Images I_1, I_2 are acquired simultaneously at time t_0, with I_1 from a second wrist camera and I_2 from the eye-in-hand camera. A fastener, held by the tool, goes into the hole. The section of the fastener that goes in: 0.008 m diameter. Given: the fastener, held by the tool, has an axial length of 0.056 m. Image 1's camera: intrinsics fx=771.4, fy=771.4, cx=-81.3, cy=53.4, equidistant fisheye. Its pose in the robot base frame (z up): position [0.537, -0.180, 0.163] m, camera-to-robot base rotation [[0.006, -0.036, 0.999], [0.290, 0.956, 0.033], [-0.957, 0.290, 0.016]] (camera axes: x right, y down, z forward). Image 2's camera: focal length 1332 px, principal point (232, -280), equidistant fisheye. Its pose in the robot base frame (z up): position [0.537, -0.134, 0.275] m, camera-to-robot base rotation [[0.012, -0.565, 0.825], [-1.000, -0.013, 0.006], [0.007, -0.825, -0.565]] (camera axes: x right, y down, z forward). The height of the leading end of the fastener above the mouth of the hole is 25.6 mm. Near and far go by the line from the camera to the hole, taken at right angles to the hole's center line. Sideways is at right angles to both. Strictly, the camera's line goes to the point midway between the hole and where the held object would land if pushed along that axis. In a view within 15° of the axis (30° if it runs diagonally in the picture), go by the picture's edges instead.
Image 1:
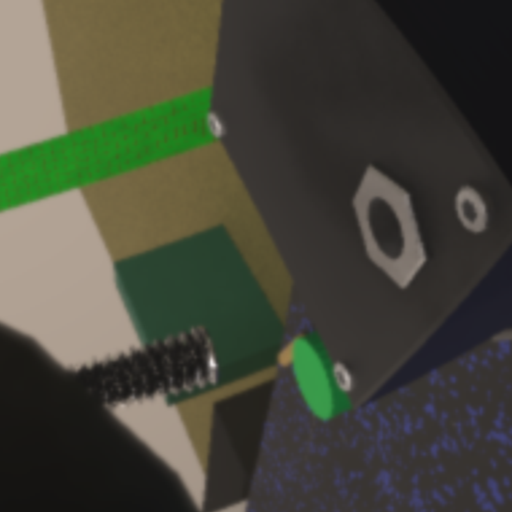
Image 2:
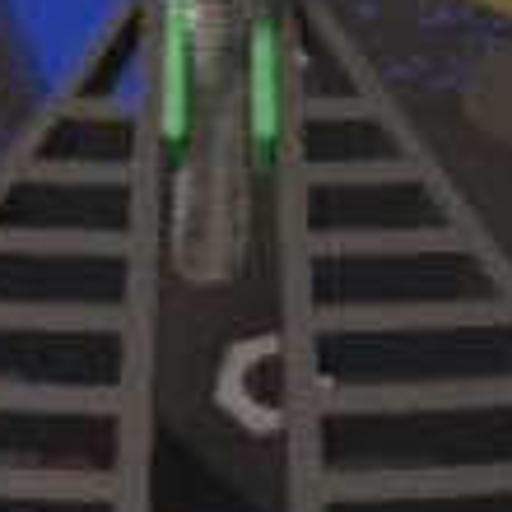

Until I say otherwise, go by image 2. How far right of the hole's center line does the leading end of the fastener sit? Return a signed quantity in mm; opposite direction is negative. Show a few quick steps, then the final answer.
Leading end at (208, 259), hole at (275, 381)
Gap along the axis ≈ 25.6 mm
Pushed straight in, it lands at (209, 360)
Its miss has a component of 66.2 px left
Scale that way ≈ 7.66 px/mm
Offset = 66.2 / 7.66 = 8.6 mm
Answer: -8.6
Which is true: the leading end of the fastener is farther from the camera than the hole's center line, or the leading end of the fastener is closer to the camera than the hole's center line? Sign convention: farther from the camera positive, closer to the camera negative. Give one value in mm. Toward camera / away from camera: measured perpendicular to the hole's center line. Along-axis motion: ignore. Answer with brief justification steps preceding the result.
Image 2: leading end at (208, 259), hole at (275, 381)
Image 1: leading end at (210, 353), hole at (385, 228)
Let g be the gap along the axis, d the offset away from image 2's camera, and s the offset to the right in image 2
s ≈ -8.6 mm
In image 2 it looks 14.0 mm out along the axis: 0.46 g + 0.89 d + 0.05 s = 14.0
In image 1 it looks 25.7 mm out along the axis: 0.89 g + 0.41 d - 0.21 s = 25.7
Solving: g = 25.4 mm, d = 3.1 mm
Answer: +3.1
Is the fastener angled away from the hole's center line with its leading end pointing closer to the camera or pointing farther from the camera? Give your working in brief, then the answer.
If it were straight, the fastener would be seen about 32° from end-on
It's seen about 37° from end-on
Its back end leans 37 - 32 = 5° farther from the camera, so its leading end points closer to the camera
Answer: closer
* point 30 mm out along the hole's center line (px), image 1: (172, 315)
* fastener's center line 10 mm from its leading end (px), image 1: (134, 376)
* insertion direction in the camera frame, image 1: [0.96, -0.29, -0.02]
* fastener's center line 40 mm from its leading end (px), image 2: (219, 13)
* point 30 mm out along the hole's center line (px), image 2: (283, 262)
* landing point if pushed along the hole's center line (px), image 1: (380, 281)
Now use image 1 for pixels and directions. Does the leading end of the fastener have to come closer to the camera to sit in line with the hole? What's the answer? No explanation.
yes
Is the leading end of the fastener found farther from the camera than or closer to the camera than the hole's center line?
farther
